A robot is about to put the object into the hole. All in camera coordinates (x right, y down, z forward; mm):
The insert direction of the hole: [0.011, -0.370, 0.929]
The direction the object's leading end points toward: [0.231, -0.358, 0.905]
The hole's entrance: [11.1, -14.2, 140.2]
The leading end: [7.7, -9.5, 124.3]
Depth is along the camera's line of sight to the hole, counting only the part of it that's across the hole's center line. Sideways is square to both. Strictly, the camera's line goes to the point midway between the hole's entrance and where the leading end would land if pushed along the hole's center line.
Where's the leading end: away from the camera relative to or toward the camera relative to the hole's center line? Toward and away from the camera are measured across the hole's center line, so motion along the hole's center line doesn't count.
Toward

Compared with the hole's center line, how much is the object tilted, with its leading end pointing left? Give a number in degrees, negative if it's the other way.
-12

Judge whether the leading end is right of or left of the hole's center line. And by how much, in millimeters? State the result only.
2.8 mm left

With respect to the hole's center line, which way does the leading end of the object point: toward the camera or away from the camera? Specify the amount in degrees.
3 deg away
